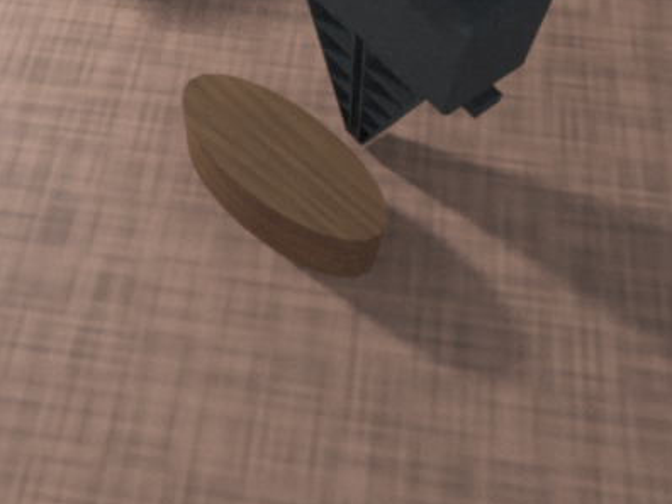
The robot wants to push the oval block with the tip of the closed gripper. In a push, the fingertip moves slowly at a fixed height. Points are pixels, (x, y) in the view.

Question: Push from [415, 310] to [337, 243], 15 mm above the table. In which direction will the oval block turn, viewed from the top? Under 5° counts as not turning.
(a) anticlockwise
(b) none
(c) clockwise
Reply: b
